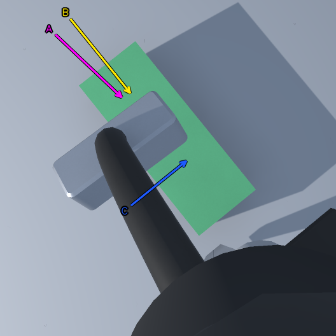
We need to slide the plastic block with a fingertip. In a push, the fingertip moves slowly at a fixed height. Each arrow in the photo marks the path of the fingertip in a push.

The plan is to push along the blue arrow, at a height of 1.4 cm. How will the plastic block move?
It slides, and turns counterclockwise by about 25° (seen from above).
